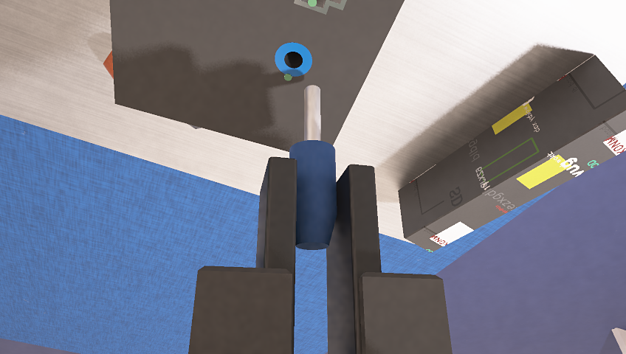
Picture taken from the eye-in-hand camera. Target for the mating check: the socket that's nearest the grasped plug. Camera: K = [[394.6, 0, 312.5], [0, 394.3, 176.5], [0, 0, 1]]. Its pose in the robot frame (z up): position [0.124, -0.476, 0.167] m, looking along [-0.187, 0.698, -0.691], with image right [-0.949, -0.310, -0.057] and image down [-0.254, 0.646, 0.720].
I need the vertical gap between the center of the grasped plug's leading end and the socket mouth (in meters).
0.0048

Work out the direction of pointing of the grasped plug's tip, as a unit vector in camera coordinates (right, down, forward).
[0.00, -0.92, 0.40]

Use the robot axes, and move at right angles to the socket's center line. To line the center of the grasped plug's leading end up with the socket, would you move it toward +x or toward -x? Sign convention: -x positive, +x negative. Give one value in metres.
-0.0064

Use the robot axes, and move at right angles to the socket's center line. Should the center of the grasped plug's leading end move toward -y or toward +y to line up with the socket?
-y

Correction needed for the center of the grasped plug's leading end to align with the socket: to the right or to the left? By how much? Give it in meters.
0.0058 m left

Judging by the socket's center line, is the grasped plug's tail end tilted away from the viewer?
yes

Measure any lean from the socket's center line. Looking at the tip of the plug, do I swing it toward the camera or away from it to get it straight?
Away

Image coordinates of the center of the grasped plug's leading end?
(312, 88)

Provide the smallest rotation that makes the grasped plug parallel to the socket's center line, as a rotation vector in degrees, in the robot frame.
[19, 9, 0]

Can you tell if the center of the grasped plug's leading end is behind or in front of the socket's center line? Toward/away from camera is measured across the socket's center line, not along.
behind

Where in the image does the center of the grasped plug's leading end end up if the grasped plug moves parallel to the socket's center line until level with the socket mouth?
(313, 77)

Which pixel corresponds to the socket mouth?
(293, 60)

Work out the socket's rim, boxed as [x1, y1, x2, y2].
[284, 51, 302, 68]

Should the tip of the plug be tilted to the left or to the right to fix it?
The tip should be tilted to the right.

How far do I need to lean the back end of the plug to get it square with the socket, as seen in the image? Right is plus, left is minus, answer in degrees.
-6°

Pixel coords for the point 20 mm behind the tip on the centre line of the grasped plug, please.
(312, 158)

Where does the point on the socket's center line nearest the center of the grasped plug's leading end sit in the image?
(291, 70)

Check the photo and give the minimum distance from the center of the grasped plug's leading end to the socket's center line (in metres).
0.0072
